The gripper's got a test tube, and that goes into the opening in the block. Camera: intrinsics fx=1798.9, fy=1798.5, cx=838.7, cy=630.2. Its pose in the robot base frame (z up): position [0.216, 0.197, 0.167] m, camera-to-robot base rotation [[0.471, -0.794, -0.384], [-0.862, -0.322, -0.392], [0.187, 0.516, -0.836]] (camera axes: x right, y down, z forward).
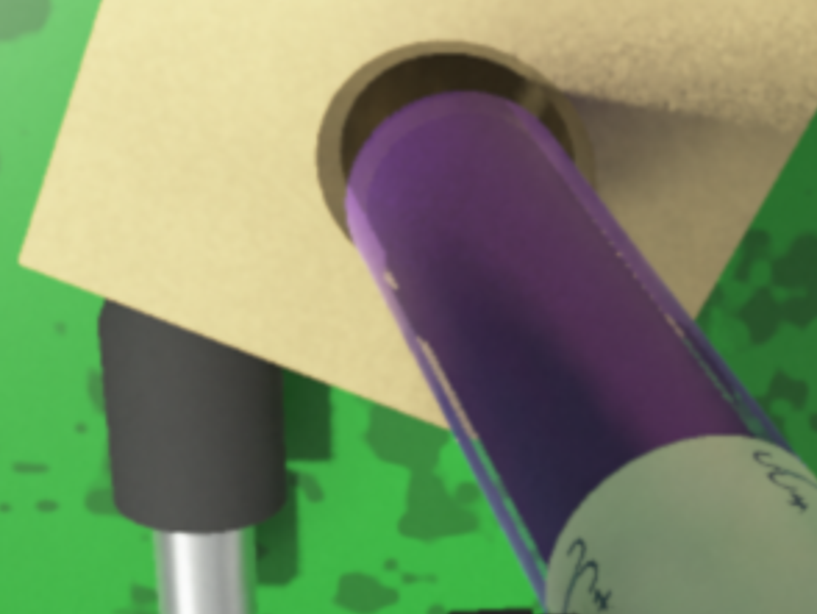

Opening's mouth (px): (457, 173)
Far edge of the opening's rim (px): (444, 275)
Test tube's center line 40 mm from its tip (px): (662, 520)
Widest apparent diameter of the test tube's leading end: 201 px
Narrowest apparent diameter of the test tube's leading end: 185 px
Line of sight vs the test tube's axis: 28 degrees
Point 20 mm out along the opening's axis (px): (437, 328)
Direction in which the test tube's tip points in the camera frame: [-0.41, -0.58, 0.70]
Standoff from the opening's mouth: 2.3 mm
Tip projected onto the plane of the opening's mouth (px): (458, 178)
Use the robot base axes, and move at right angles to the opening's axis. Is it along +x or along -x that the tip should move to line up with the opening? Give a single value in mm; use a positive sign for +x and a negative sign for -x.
+0.3
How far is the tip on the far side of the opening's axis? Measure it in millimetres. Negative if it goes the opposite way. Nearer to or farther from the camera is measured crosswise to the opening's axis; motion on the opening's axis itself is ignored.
+0.4
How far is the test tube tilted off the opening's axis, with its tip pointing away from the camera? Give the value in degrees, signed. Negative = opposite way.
+6
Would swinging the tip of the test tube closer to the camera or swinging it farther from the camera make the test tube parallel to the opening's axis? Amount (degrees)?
Closer, 6 degrees
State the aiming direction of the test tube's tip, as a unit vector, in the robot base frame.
[0.00, 0.27, -0.96]
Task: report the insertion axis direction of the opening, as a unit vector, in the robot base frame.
[0.18, 0.00, -0.98]
